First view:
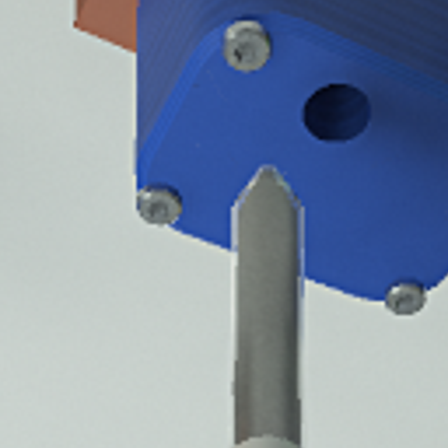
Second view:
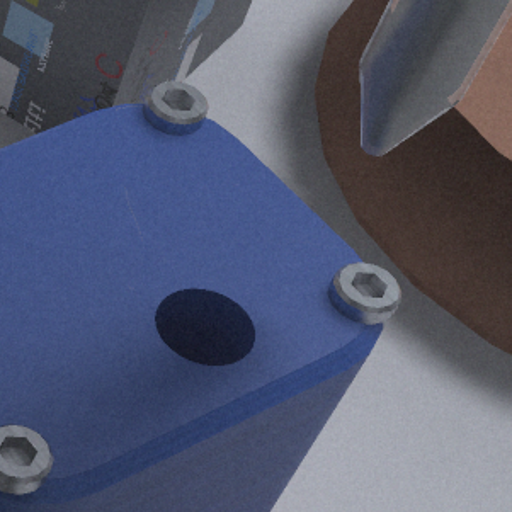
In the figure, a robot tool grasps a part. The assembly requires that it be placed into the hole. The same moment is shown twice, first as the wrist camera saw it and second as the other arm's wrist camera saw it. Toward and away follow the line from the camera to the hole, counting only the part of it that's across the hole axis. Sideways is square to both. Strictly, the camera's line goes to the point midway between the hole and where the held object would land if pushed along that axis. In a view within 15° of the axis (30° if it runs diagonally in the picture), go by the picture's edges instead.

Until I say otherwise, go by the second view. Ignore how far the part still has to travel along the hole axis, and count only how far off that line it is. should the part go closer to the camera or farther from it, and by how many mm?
closer to the camera, 10.2 mm
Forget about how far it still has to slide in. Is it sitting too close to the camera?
No
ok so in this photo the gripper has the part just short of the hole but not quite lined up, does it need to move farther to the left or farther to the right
farther to the left
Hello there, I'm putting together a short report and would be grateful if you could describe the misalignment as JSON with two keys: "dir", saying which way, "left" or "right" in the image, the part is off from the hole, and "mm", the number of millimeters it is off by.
{"dir": "right", "mm": 6.2}
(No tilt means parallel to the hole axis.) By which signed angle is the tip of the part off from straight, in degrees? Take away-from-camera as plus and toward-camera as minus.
-2°
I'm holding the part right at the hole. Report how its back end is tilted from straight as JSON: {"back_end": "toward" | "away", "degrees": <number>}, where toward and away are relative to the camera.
{"back_end": "away", "degrees": 2}
